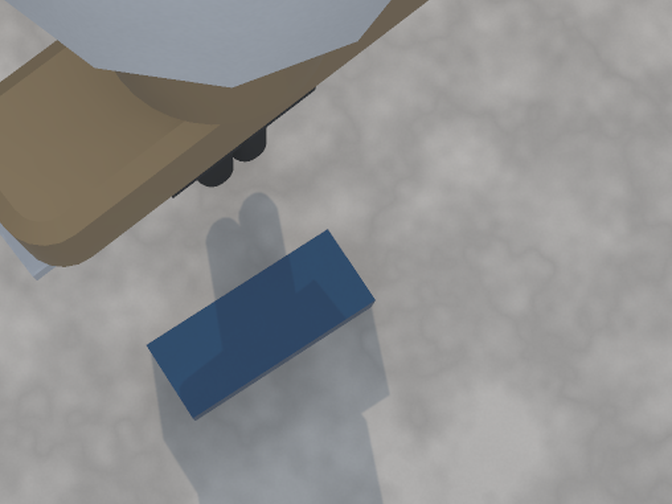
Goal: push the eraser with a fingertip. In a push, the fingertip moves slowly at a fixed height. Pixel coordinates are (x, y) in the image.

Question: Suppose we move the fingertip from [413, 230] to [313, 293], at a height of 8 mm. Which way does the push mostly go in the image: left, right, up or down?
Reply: left

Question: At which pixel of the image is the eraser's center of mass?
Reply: [261, 325]

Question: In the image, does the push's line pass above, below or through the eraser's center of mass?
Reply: Through it

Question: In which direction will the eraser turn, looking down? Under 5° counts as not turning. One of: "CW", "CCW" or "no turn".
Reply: no turn
